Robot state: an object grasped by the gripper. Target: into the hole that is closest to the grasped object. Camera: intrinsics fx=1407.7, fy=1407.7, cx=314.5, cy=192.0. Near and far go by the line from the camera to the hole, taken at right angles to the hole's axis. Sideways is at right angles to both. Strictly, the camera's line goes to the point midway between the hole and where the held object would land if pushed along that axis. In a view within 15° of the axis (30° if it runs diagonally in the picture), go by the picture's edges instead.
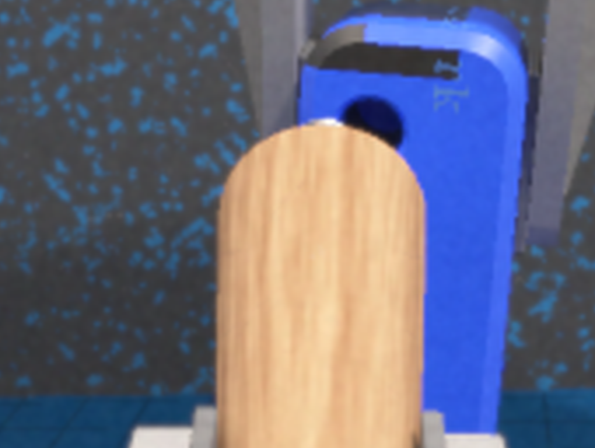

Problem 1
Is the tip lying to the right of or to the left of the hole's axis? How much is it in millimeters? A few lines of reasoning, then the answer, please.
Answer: Tip at [323, 147], hole at [369, 133]
Gap along the axis ≈ 9.6 mm
Pushed straight in, it lands at [336, 129]
Its miss has a component of 30.6 px left
Scale that way ≈ 7.92 px/mm
Offset = 30.6 / 7.92 = 3.9 mm
Final answer: left, 3.9 mm
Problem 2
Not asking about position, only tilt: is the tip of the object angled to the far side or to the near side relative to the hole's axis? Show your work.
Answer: Tip at [323, 147]
50 mm back along its center line: [319, 376]
If it were straight, that would be at [230, 286]
The difference has a component of 35.5 px to the far side
At about 10.51 px/mm, that's 35.5 / 10.51 = 3.4 mm
Its rear end leans asin(3.4 / 50) = 4° that way, so its tip points to the near side
Final answer: near side
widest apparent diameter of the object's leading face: 64 px
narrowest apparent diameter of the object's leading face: 58 px
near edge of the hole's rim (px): [386, 105]
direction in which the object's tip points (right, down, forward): [0.01, -0.43, 0.90]
